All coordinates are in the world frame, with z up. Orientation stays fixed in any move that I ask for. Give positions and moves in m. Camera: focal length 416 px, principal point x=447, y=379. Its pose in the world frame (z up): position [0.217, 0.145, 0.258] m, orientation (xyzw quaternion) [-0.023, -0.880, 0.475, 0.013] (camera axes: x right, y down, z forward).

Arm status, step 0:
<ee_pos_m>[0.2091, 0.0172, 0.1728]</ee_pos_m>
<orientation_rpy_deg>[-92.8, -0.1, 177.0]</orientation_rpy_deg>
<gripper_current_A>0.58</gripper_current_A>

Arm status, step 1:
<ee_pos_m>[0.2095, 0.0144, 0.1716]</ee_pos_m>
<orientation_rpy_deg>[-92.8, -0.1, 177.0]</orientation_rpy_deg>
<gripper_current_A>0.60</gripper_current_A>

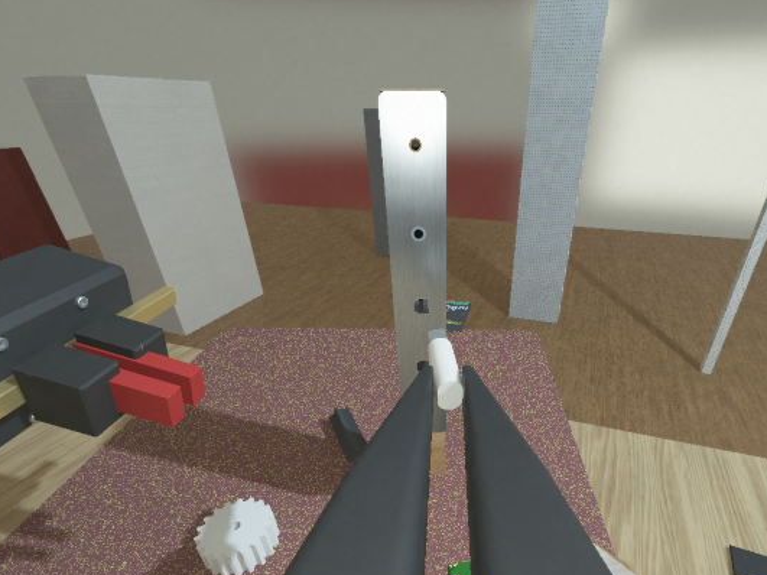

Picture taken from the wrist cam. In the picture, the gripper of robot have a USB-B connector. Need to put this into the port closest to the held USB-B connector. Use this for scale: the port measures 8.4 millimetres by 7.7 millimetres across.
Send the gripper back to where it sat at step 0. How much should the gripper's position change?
[-0.0004, 0.0028, 0.0012]
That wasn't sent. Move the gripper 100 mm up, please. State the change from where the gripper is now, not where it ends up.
[0.0000, 0.0000, 0.1000]
